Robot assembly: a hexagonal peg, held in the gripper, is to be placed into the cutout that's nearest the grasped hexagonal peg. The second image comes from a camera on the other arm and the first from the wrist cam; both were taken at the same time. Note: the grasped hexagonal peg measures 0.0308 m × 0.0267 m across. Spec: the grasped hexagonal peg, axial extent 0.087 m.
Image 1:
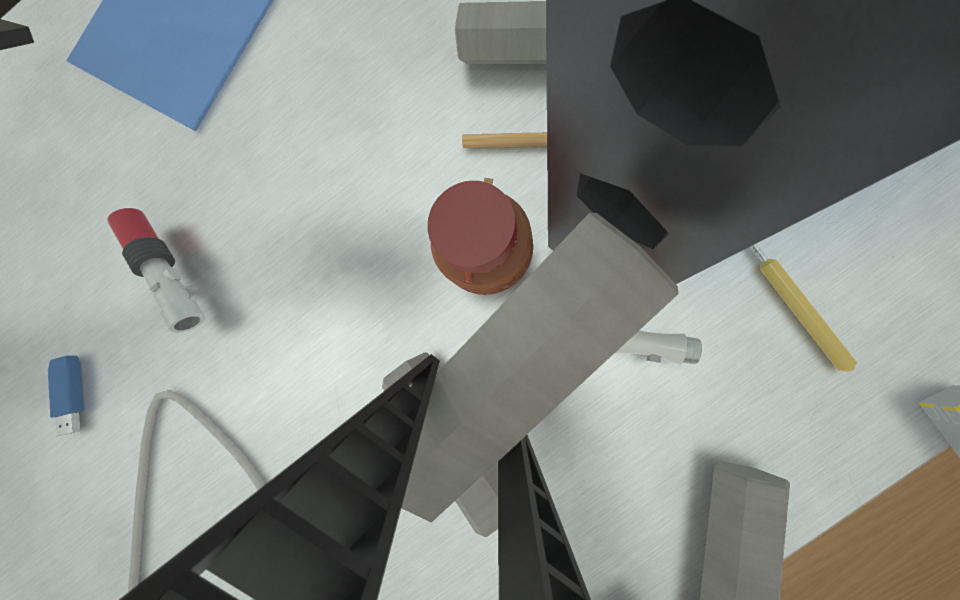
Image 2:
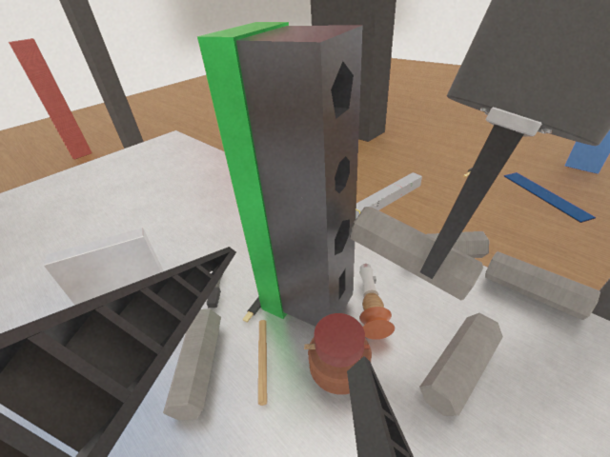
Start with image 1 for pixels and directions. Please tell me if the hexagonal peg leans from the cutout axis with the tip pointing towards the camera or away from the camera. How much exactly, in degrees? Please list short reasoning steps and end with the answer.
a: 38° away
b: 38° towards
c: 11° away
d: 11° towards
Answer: If it were straight, the hexagonal peg would be seen about 72° from end-on
It's seen about 83° from end-on
Its rear end leans 83 - 72 = 11° away from the camera, so its tip points towards the camera
So: d
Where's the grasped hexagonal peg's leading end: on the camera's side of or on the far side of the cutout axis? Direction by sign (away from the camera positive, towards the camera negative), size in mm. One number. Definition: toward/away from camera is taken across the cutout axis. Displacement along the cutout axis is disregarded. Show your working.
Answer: Image 1: tip at (632, 251), cutout at (618, 213)
Image 2: tip at (359, 221), cutout at (342, 237)
Let g be the gap along the axis, d the offset away from image 1's camera, and s the offset to the right in image 1
s ≈ 9.0 mm
In image 1 it looks 5.0 mm out along the axis: 0.94 g + 0.35 d - 0.01 s = 5.0
In image 2 it looks -14.9 mm across the axis (down is positive): 0.76 d - 0.65 s = -14.9
Solving: g = 9.8 mm, d = -11.9 mm
So: -11.9
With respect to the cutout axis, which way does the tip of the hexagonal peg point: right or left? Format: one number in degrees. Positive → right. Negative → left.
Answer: 6
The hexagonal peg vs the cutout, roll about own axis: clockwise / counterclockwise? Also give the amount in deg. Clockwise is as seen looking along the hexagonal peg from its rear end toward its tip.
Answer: Clockwise, 3°
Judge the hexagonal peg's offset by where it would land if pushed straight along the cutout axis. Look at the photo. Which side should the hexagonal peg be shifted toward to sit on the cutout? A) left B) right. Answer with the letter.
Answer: A
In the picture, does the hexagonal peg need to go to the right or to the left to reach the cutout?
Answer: It needs to go to the left.
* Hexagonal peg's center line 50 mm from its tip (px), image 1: (494, 387)
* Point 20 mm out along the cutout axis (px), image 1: (572, 269)
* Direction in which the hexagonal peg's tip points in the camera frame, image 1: [0.67, -0.71, -0.21]
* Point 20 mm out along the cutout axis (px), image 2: (366, 244)
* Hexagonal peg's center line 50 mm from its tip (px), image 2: (420, 254)
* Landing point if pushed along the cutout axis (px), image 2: (347, 218)
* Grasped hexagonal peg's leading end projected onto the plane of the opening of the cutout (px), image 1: (658, 219)
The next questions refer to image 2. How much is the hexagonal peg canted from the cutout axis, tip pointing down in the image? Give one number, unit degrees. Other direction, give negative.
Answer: -12
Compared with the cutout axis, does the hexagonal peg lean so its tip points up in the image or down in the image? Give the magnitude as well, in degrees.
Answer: Up, 12°
